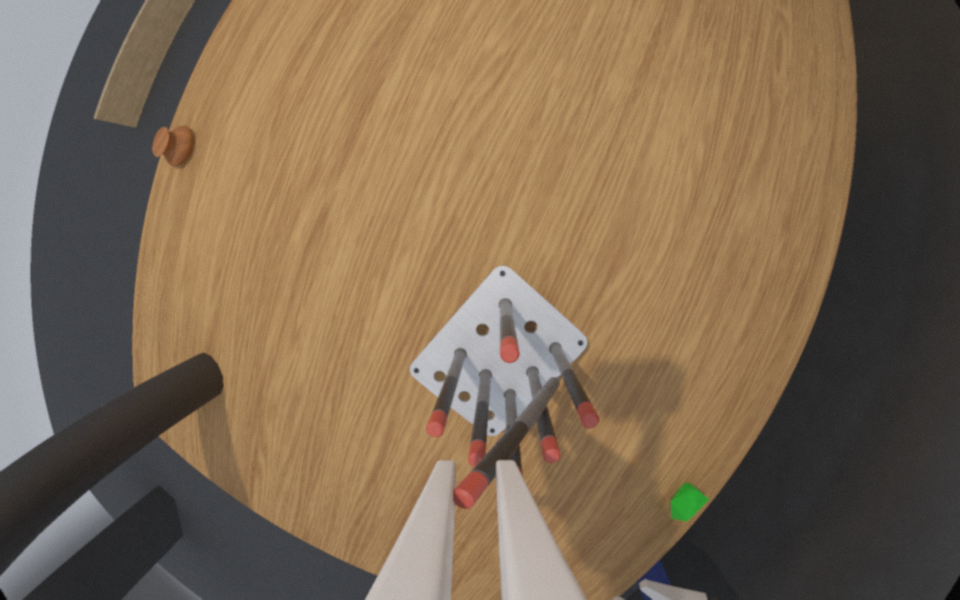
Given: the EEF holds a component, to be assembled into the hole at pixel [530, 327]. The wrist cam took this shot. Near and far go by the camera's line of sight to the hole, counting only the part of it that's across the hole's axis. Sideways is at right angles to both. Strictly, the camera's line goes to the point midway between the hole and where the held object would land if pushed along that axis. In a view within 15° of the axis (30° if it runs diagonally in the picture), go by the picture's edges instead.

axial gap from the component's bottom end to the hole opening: 30 mm
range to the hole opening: 22.9 cm
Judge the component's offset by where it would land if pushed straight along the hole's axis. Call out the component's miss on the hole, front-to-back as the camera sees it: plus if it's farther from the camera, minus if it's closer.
+27 mm
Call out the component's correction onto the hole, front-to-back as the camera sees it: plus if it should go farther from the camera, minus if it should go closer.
-27 mm
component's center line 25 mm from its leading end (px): (547, 391)
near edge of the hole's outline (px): (528, 320)
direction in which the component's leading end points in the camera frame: [0.43, -0.08, 0.90]
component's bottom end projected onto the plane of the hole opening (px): (550, 360)
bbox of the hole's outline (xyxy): [524, 320, 537, 333]
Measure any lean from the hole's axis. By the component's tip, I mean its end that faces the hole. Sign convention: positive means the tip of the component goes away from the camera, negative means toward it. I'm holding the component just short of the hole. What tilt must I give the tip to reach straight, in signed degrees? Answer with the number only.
-12
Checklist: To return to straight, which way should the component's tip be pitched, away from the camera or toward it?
The tip should be pitched 12° toward the camera.
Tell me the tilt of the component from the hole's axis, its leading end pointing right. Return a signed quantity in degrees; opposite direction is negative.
19
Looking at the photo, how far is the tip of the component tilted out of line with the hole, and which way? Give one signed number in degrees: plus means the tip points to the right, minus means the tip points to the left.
19°
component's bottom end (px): (558, 377)
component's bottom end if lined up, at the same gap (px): (535, 340)
